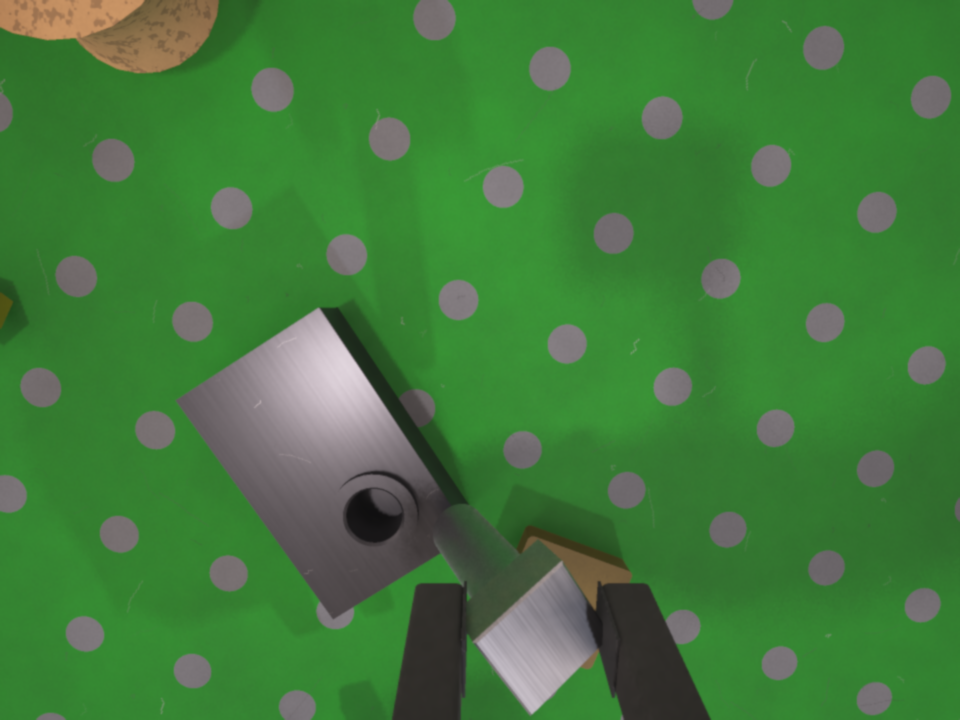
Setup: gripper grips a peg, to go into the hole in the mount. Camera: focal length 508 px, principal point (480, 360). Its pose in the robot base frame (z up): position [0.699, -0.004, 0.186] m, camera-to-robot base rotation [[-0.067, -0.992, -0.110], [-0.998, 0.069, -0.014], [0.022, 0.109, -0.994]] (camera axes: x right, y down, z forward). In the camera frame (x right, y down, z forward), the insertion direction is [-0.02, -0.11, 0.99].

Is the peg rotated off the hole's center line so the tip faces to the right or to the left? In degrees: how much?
left, 20°
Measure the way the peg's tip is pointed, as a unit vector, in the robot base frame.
[0.02, 0.35, -0.94]
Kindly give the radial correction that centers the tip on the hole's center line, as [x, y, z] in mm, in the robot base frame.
[3.6, 25.8, 0.0]
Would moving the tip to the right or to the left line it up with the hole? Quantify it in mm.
left, 25.7 mm
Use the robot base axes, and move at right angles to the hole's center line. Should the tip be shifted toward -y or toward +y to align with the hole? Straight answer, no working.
+y
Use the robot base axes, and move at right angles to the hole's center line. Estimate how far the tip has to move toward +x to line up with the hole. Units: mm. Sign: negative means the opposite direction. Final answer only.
3.6
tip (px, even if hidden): (457, 528)
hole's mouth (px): (373, 517)
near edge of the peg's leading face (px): (462, 506)
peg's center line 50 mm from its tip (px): (534, 624)
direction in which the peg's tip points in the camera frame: [-0.37, -0.10, 0.92]
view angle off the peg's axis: 31°
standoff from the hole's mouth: 4.4 mm
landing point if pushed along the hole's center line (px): (457, 522)
